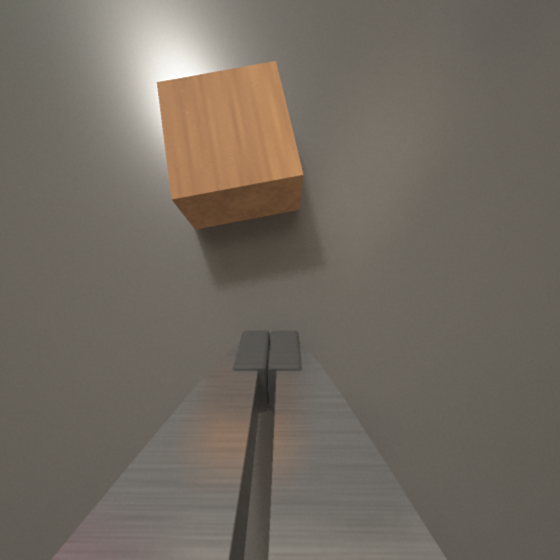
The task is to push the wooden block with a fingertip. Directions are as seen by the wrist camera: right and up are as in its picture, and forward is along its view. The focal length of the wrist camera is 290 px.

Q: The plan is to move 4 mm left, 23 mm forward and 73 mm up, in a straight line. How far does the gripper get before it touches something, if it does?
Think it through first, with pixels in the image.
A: Path of the gripper's tip: [270, 350] to [262, 142]
Height above the table: 10 mm to 3 mm
After 41 mm, a finger hits the wooden block at [243, 206].
Answer: About 41 mm
